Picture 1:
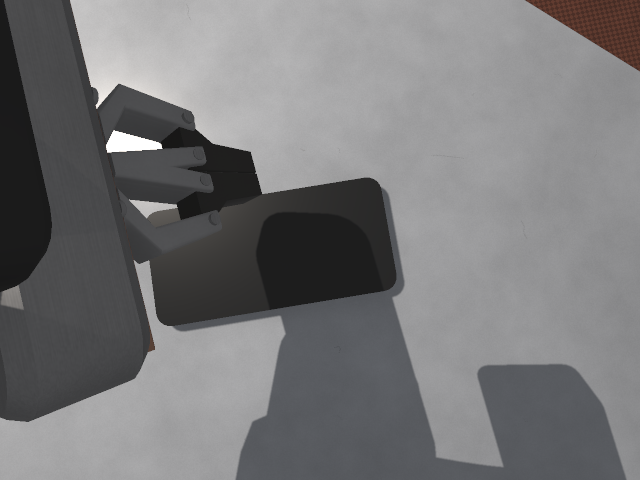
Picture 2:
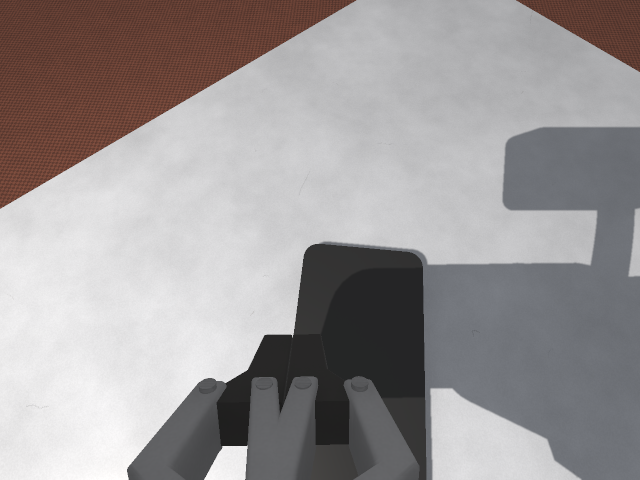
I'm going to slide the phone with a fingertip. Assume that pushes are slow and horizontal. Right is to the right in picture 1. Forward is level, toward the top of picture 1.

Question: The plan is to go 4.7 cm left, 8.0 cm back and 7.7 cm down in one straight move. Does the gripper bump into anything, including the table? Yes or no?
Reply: Yes
